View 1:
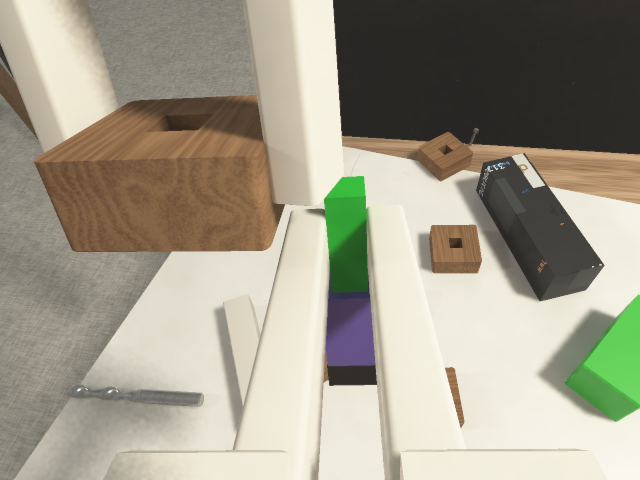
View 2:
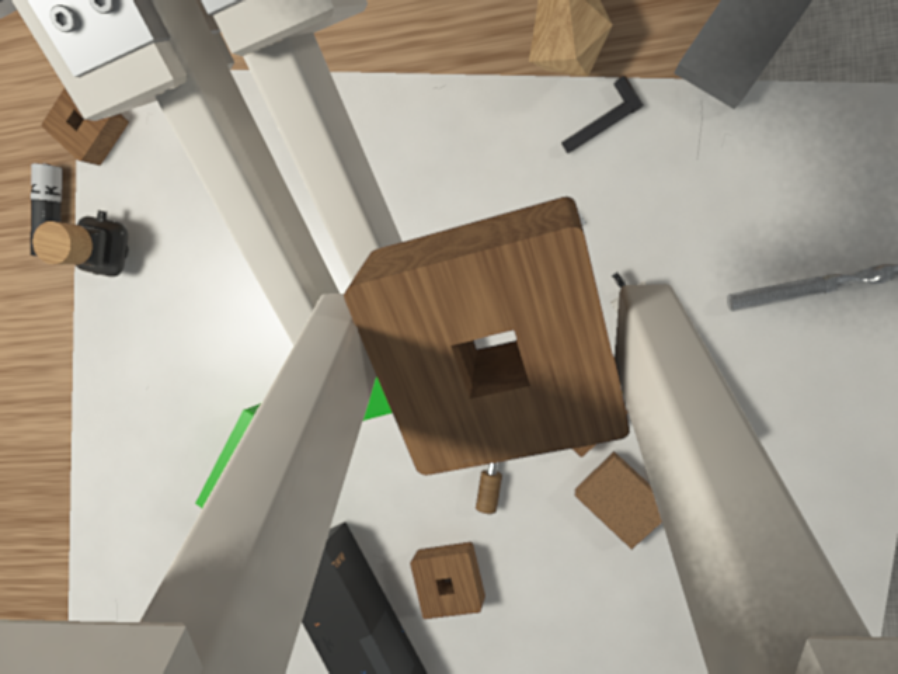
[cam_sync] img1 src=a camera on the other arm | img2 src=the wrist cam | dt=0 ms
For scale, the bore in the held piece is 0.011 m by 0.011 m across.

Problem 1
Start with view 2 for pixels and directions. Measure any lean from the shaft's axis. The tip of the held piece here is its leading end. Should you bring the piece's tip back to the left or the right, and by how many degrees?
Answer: The right, 2°
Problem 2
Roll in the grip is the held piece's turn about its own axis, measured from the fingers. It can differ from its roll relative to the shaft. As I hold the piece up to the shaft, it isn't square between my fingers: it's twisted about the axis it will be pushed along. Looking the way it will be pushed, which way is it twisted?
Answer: Counterclockwise
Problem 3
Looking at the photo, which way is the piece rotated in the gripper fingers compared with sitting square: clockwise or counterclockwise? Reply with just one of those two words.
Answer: counterclockwise
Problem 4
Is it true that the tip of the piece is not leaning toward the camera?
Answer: No
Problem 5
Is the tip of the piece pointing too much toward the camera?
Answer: Yes
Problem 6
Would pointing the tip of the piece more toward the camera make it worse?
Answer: Yes
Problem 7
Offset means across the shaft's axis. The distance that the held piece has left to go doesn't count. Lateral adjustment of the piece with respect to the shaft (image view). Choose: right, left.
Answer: Left
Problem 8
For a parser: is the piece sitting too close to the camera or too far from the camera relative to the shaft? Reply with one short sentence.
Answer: It is too close to the camera.
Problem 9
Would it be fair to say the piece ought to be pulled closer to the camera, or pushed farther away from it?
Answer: pushed
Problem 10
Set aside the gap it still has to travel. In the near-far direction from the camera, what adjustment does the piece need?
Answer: Move it farther from the camera.
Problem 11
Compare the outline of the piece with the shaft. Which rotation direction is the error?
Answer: Clockwise
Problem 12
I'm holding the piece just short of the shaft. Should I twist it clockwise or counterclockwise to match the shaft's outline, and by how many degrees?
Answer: Counterclockwise, 3 degrees.
